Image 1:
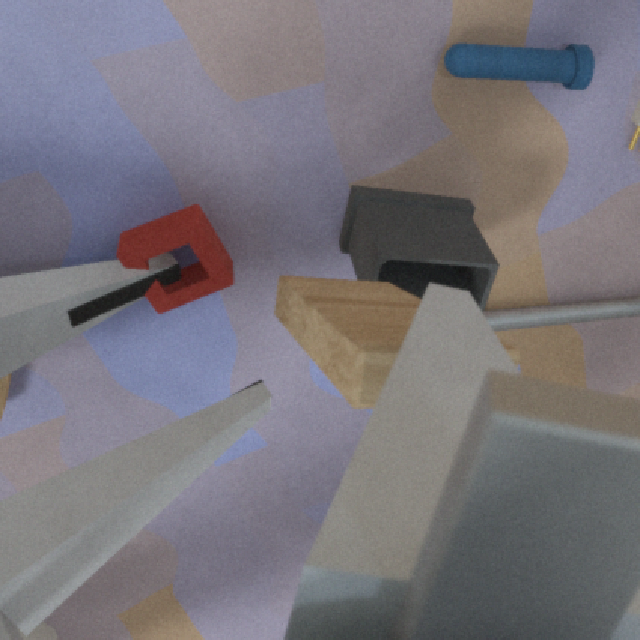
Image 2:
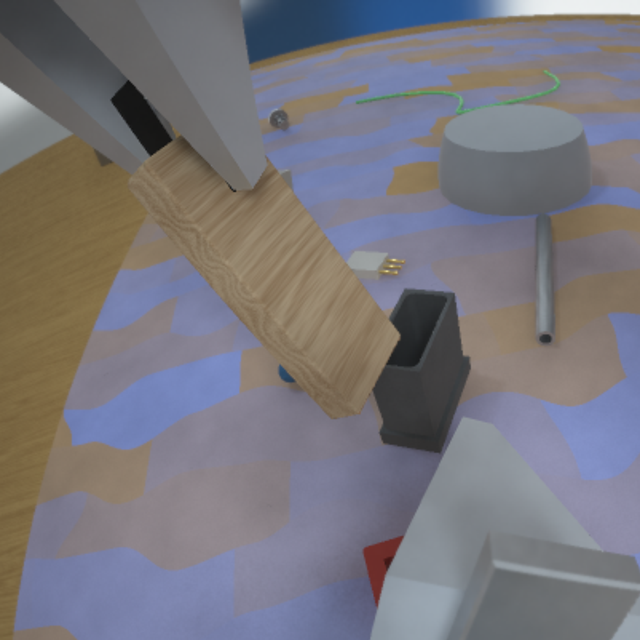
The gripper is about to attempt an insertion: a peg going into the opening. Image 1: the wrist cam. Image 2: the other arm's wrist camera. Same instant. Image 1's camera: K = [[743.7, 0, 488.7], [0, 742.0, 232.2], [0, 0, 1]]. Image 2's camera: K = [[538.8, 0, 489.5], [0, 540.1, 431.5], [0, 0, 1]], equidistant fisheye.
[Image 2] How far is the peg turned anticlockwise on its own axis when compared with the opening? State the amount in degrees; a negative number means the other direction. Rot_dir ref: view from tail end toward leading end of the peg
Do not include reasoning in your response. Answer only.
-1
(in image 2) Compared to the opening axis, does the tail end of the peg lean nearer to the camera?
No
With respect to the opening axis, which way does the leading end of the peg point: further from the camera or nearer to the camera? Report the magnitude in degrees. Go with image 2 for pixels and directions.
Nearer, 15°
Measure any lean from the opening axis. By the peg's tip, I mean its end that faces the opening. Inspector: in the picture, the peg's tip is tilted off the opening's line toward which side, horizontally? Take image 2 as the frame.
Right
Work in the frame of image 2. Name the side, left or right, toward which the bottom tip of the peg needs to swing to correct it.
left
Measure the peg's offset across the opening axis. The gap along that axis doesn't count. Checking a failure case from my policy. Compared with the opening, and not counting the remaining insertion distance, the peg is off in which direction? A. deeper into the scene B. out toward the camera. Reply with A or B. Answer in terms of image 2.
B
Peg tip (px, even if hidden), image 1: (332, 298)
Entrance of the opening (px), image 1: (433, 285)
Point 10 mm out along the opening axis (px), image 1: (441, 304)
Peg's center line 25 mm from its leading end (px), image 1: (355, 315)
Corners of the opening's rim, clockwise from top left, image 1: (383, 260), (493, 269), (479, 309), (372, 303)
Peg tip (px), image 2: (368, 377)
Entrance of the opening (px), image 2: (411, 326)
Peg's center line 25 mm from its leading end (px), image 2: (317, 315)
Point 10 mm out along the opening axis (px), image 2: (406, 304)
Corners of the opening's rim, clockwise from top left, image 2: (407, 291), (448, 295), (416, 367), (370, 361)
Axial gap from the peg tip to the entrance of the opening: 10 mm
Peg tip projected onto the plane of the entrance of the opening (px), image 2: (376, 399)
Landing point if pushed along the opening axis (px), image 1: (328, 278)
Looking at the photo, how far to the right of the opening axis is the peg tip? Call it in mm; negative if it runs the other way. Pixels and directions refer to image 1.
-30
